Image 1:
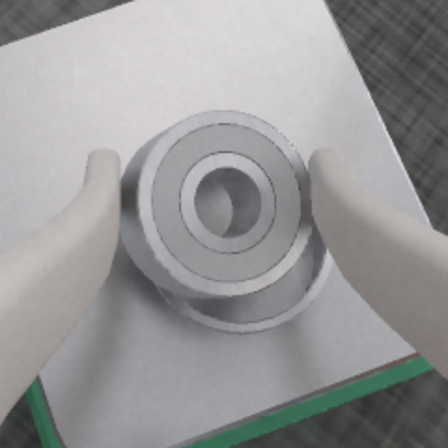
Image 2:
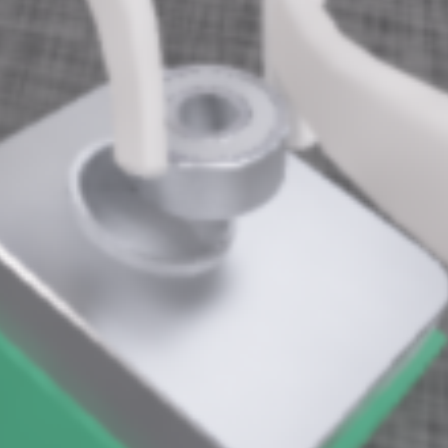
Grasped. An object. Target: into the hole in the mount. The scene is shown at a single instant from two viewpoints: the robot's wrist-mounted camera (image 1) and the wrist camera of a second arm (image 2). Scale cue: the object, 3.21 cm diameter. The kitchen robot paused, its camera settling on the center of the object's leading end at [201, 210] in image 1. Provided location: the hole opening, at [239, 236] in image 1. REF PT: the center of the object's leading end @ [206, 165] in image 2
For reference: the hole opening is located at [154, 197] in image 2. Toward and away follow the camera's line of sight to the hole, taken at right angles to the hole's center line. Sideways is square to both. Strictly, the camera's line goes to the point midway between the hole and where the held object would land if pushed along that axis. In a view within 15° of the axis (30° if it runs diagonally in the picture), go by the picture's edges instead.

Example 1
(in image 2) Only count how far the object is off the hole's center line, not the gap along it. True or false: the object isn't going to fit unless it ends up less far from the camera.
True

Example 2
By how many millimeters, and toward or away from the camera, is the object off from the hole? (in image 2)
4.3 mm away from the camera.

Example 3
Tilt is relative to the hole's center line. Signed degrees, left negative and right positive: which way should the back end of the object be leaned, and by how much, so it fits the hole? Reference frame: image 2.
+18°

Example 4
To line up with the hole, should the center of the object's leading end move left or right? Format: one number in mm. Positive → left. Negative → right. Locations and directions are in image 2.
+6.8
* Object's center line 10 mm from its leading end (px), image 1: [219, 204]
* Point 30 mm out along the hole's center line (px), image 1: [254, 192]
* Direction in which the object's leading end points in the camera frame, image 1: [-0.26, 0.12, 0.96]
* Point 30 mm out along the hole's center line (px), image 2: [202, 90]
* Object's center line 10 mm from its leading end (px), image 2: [206, 128]
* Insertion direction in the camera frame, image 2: [-0.24, 0.77, 0.59]
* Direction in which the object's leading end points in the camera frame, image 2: [0.08, 0.80, 0.59]
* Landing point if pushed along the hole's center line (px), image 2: [190, 199]
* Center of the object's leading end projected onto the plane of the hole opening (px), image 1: [198, 223]

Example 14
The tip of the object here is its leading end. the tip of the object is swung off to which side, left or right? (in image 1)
left

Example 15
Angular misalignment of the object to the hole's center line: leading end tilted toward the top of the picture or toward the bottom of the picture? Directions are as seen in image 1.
Up

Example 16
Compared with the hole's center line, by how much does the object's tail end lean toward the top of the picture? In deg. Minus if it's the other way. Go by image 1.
-9
